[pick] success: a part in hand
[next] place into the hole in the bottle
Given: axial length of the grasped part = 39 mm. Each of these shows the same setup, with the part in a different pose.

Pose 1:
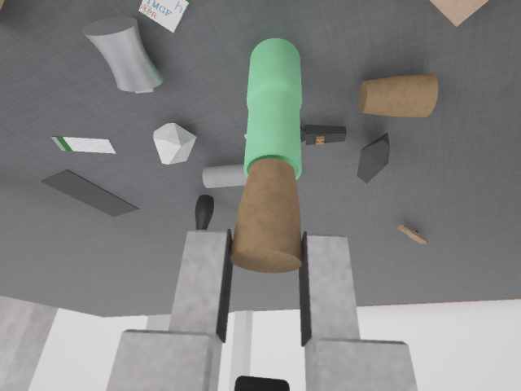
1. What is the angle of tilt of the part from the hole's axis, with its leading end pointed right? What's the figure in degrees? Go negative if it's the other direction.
2
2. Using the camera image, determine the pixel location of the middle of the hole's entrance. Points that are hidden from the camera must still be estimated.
[272, 171]
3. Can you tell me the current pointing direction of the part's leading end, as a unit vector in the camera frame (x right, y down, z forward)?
[0.08, -0.86, 0.51]

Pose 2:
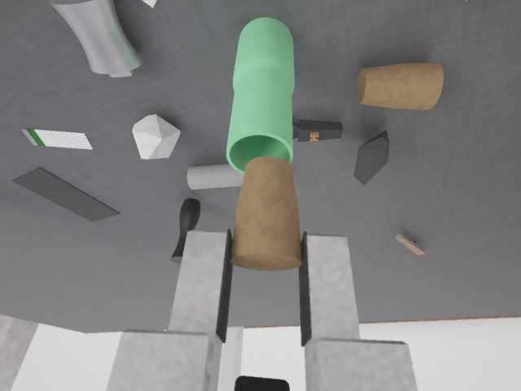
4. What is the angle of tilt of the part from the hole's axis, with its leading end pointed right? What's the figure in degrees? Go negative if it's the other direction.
0
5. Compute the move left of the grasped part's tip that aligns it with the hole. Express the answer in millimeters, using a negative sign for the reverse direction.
4
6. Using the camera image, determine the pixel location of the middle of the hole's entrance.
[259, 156]
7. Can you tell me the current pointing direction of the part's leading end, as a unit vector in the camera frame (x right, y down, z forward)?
[0.04, -0.90, 0.43]

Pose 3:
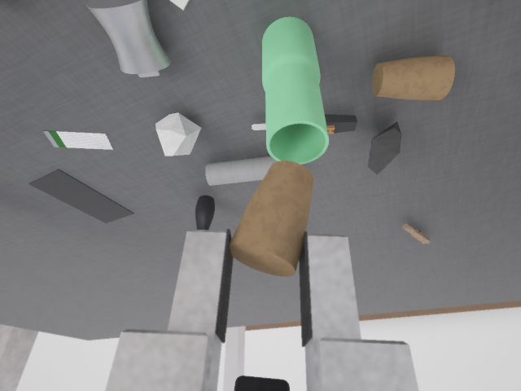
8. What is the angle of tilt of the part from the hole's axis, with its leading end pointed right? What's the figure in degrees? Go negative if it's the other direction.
20
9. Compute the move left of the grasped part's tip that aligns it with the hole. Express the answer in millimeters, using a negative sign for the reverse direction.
-4
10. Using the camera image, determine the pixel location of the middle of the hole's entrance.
[297, 144]
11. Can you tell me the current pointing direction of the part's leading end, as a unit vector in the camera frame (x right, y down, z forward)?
[0.33, -0.81, 0.48]
